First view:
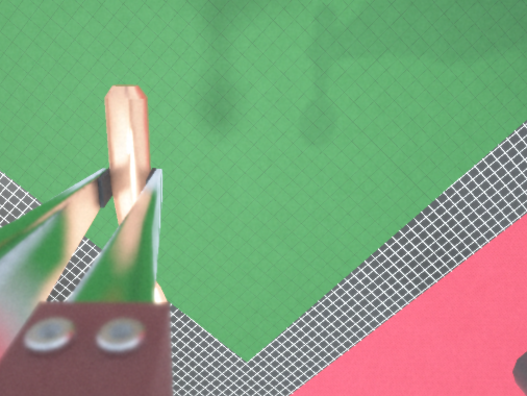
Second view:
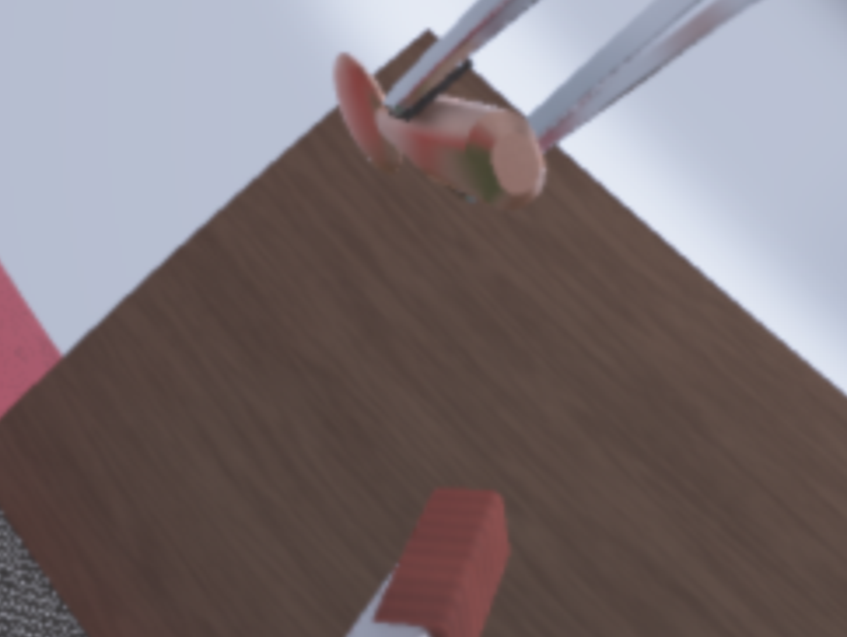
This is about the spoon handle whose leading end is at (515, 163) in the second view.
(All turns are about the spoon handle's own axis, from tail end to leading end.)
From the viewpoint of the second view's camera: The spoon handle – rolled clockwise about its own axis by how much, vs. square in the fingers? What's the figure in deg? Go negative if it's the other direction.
18.2
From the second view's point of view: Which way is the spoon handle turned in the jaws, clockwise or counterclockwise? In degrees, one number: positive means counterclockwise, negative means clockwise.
-18.2
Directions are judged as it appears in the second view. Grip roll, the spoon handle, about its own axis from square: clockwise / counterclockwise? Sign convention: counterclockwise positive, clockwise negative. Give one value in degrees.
-18.2
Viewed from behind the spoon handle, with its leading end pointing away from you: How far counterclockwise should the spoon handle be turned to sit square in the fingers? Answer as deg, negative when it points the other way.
-18.2
